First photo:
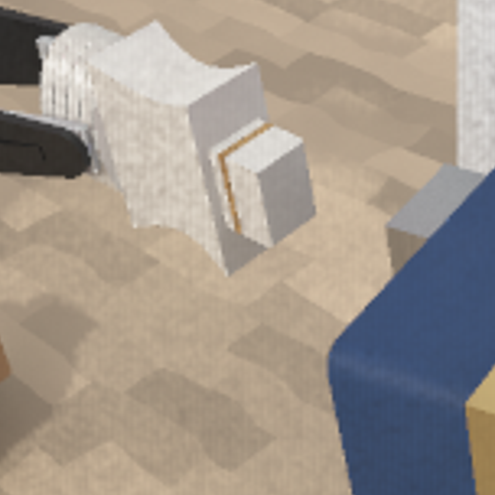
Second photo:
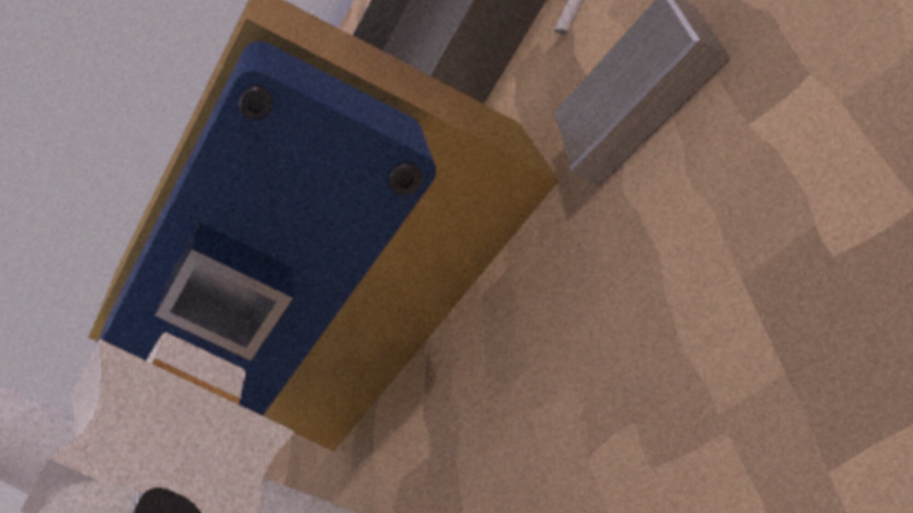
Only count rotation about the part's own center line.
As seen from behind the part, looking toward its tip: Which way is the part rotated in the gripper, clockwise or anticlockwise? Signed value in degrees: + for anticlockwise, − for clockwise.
0

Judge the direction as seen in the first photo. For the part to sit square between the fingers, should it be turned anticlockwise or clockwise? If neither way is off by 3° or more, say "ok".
ok
